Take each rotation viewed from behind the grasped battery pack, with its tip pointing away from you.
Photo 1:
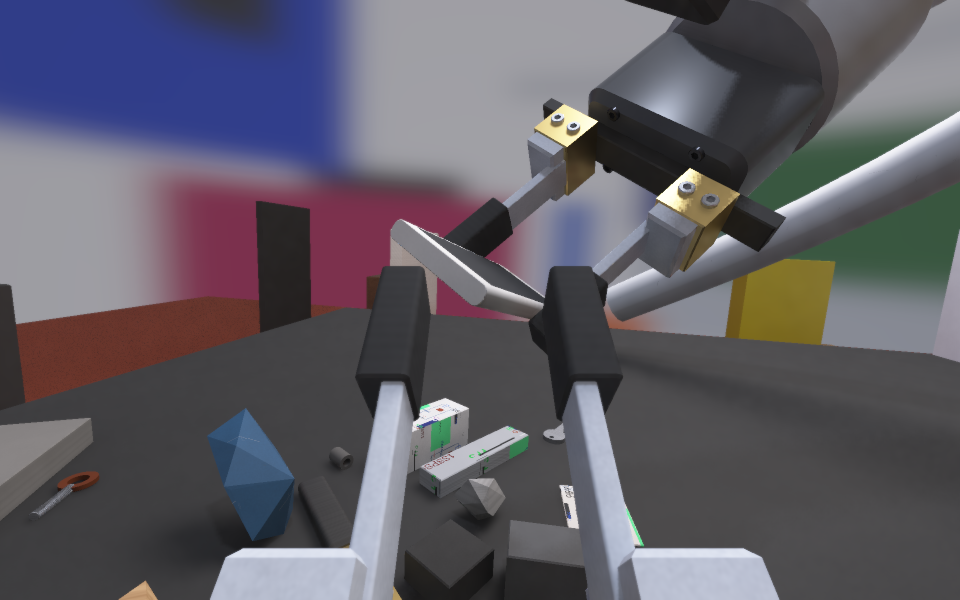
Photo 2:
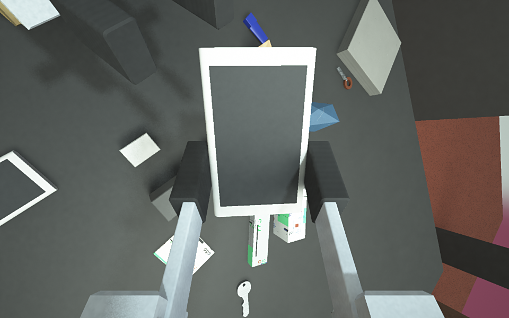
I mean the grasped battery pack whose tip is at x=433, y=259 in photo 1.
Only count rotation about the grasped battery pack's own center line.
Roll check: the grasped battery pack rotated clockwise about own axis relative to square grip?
Yes

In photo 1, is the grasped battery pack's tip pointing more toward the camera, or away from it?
Toward

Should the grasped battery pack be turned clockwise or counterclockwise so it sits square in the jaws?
Counterclockwise
